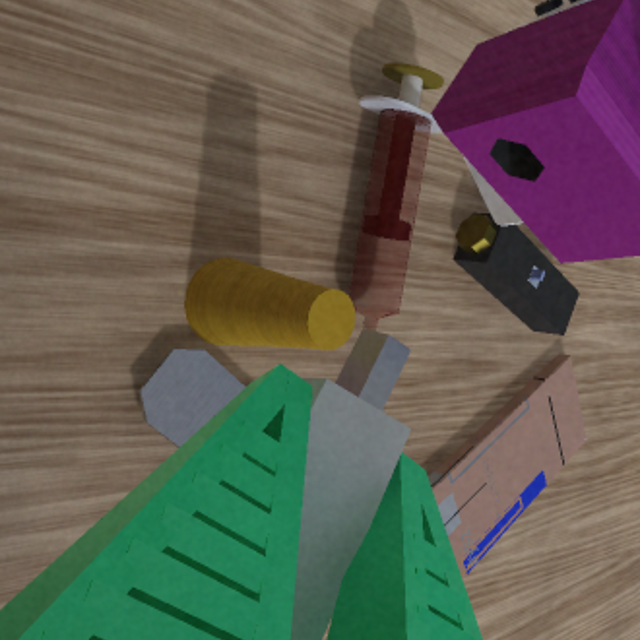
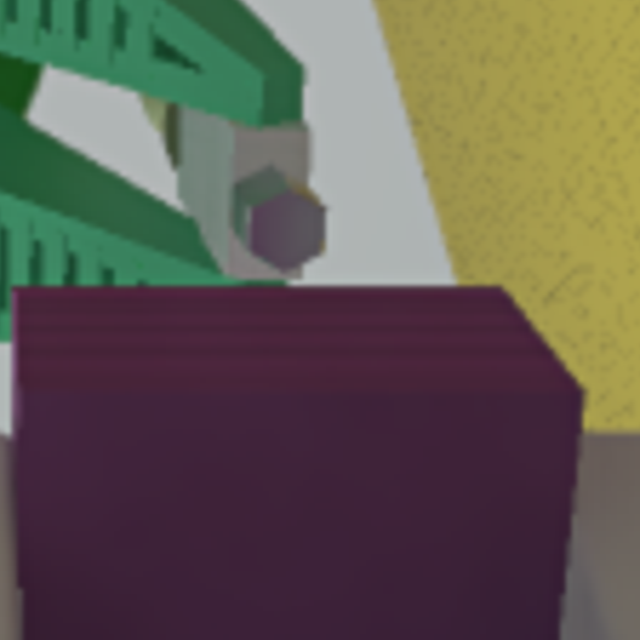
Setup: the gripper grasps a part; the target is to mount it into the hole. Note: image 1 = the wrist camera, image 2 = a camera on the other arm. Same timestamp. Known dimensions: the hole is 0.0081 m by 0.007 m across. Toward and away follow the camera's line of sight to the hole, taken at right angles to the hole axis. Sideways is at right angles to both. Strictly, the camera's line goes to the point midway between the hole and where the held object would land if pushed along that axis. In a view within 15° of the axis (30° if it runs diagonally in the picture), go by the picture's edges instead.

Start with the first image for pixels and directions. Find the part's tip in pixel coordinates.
(385, 342)
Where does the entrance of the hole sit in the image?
(516, 160)
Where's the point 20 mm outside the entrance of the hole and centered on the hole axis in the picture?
(445, 281)
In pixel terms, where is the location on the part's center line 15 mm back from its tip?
(328, 459)
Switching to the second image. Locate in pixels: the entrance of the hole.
(309, 411)
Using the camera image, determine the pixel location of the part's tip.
(287, 231)
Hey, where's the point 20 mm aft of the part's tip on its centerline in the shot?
(245, 172)
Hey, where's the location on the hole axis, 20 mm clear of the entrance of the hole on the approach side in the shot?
(256, 285)
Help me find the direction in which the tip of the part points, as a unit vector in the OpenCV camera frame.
[0.00, 0.18, -0.98]
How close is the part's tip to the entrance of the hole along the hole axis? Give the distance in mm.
29 mm
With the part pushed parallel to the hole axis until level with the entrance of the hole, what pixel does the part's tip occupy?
(373, 401)
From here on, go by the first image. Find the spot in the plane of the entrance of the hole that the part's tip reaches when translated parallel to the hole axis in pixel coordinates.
(494, 161)
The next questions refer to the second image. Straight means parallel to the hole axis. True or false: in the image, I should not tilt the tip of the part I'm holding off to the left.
False
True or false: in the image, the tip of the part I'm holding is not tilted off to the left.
True
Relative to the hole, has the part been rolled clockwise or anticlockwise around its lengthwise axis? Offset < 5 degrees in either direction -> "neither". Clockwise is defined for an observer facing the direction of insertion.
neither
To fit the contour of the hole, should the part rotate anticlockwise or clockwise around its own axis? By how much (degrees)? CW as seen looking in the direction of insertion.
1 degree clockwise
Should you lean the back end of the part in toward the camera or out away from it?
toward
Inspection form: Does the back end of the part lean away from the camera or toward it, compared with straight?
The back end leans 5° away from the camera.
